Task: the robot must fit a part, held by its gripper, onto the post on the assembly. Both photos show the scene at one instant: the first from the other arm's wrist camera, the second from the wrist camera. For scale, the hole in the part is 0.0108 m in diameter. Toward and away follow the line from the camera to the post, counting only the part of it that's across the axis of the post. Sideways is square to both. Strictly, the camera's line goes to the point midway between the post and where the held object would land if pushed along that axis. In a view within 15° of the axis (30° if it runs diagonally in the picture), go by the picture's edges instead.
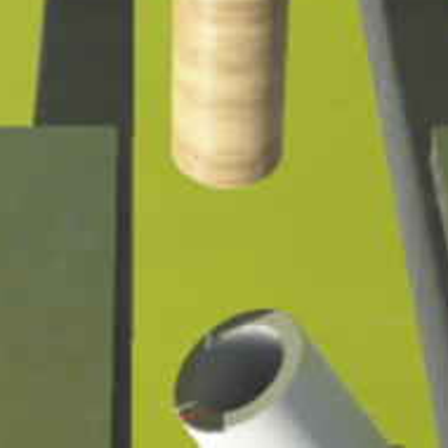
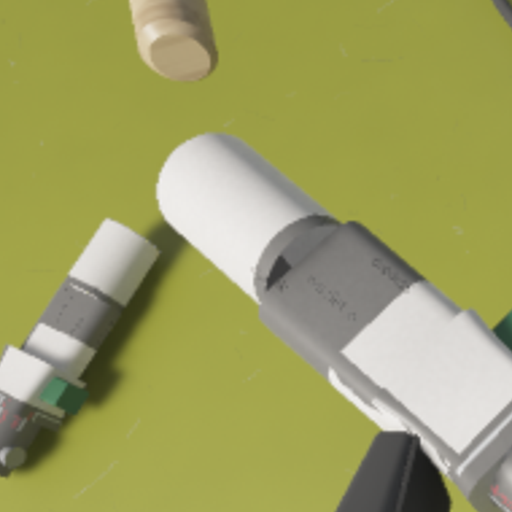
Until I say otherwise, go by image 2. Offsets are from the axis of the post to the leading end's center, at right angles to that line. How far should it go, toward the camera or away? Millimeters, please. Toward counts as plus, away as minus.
-2 mm
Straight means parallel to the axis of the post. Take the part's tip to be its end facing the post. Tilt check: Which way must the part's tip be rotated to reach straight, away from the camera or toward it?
The tip must be rotated 13° toward the camera.
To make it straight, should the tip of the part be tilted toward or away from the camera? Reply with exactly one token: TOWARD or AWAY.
TOWARD
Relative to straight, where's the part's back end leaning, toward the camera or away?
It's leaning toward the camera.
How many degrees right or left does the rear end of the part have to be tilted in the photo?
28° left.
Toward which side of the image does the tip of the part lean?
Left
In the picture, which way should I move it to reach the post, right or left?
left
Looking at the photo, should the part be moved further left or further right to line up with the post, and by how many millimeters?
Further left, 1 mm
